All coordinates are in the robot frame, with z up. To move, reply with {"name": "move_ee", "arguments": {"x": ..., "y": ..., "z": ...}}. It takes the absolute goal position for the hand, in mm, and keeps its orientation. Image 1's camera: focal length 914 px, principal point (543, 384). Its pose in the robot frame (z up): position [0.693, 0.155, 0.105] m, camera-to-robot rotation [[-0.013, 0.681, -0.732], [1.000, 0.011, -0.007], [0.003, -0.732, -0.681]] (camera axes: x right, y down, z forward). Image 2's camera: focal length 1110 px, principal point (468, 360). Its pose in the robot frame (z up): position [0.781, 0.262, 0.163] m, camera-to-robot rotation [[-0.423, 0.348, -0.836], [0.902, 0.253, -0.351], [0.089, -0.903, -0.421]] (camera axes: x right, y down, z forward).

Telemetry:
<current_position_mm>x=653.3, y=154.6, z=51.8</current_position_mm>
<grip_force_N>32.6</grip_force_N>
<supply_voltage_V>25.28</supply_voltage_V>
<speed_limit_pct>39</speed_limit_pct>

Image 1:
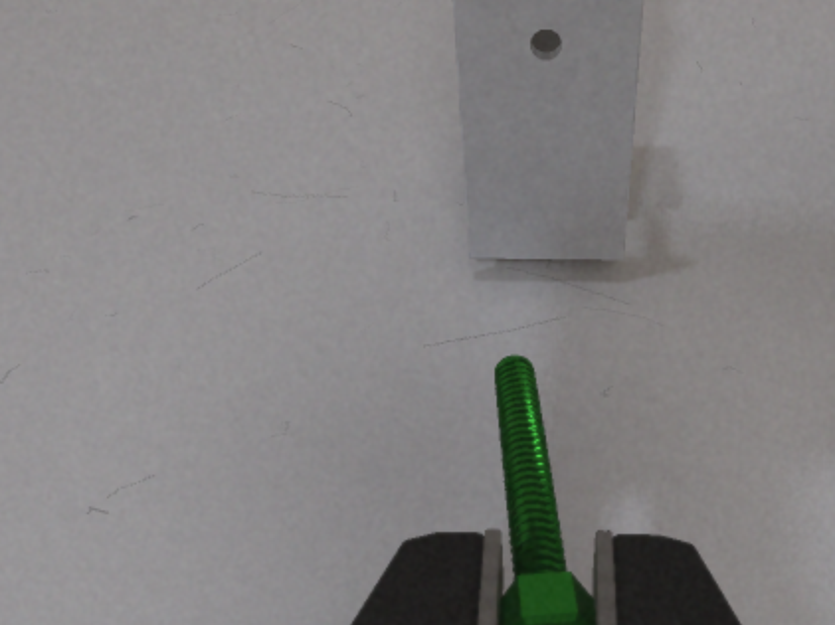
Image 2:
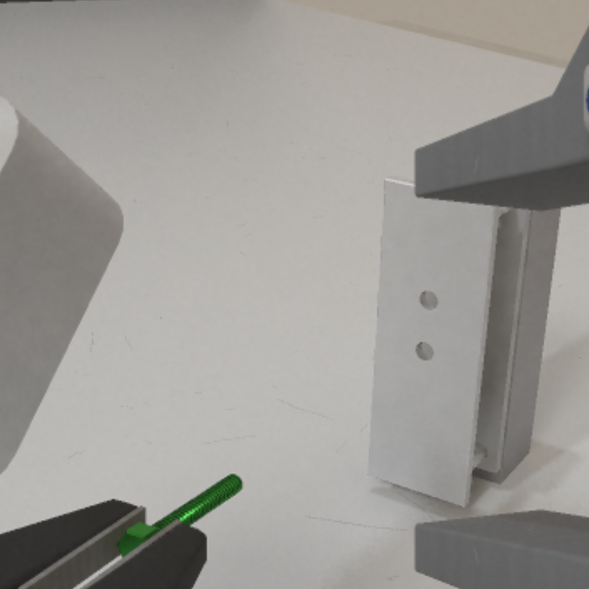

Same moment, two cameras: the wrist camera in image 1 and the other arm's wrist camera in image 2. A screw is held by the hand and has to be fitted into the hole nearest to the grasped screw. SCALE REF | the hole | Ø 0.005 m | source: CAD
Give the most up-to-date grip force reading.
32.6 N

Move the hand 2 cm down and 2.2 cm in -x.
{"name": "move_ee", "arguments": {"x": 631.3, "y": 154.6, "z": 31.8}}
